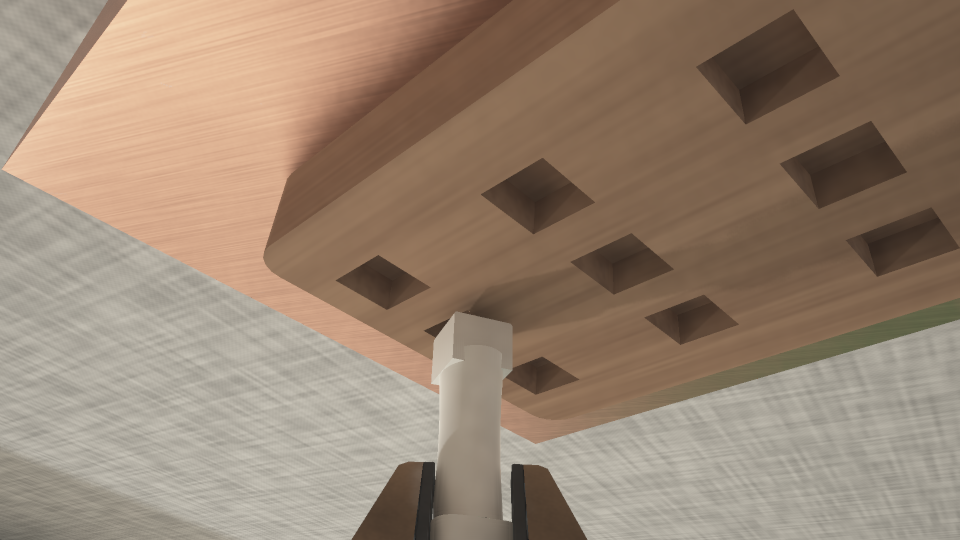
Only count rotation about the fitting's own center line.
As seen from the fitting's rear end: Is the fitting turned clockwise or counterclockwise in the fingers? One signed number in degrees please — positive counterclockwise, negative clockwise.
-21
